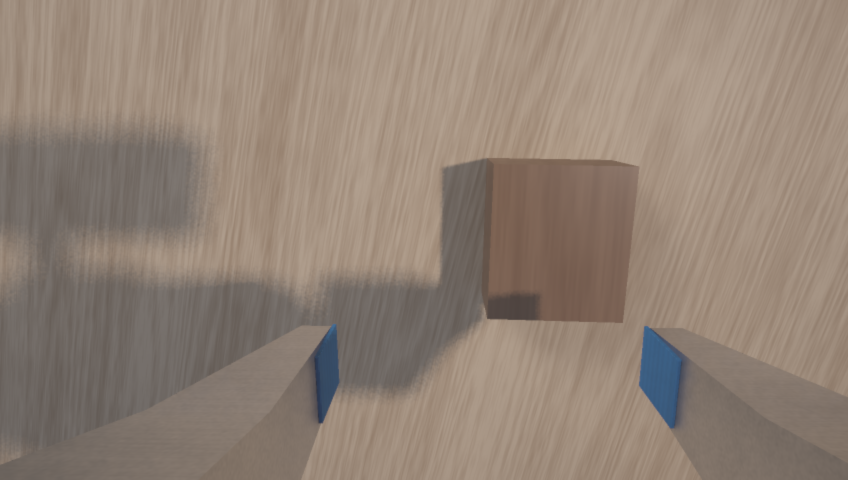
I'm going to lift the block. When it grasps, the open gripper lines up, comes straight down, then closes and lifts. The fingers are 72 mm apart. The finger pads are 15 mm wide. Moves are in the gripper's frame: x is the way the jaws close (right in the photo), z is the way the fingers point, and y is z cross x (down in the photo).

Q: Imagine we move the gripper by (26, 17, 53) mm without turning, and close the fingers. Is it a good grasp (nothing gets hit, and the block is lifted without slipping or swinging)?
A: No.

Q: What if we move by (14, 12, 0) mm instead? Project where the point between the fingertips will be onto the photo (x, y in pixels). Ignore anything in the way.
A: (542, 399)

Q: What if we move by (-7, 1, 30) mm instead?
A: (457, 313)

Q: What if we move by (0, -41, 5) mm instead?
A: (489, 179)

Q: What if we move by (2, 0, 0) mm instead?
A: (497, 354)

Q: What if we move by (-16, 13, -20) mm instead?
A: (415, 455)

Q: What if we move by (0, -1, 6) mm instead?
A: (486, 342)

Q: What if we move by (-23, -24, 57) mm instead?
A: (406, 215)
